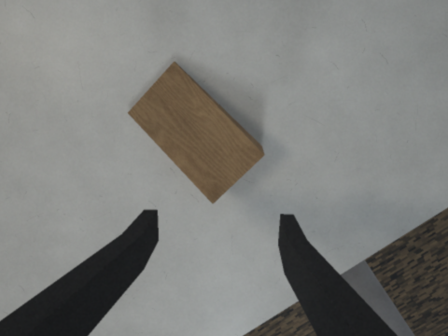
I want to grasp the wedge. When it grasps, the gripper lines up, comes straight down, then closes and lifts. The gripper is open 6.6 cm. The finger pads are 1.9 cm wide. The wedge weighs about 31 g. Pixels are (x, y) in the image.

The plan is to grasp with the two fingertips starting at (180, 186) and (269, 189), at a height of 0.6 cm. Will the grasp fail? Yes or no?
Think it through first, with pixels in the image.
Way in: clear.
The fingers overlap it by 1.5 cm from their tips.
They meet a corner or a slope.
That's too steep for friction to hold.
Answer: Yes
